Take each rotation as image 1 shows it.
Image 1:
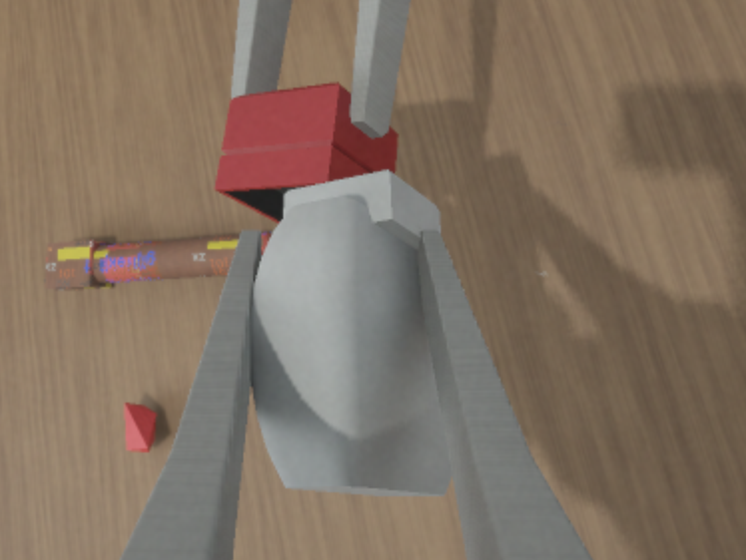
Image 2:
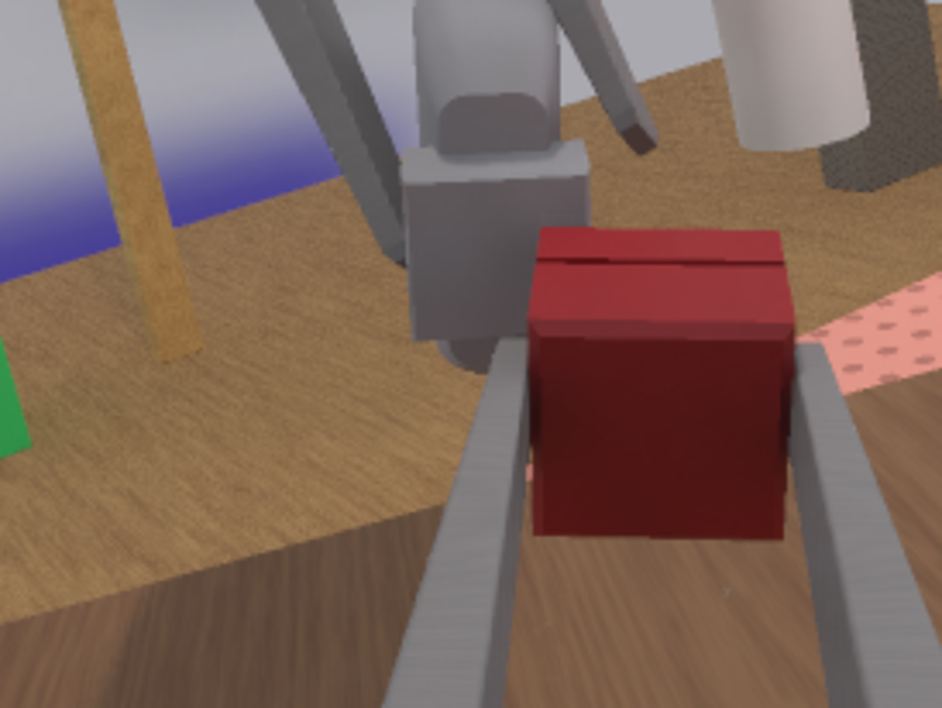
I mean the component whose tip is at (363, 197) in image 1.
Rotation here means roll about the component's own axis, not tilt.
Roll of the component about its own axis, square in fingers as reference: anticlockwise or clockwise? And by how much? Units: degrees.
anticlockwise, 30°

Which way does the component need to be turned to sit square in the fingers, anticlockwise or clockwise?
clockwise

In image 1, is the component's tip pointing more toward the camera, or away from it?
away
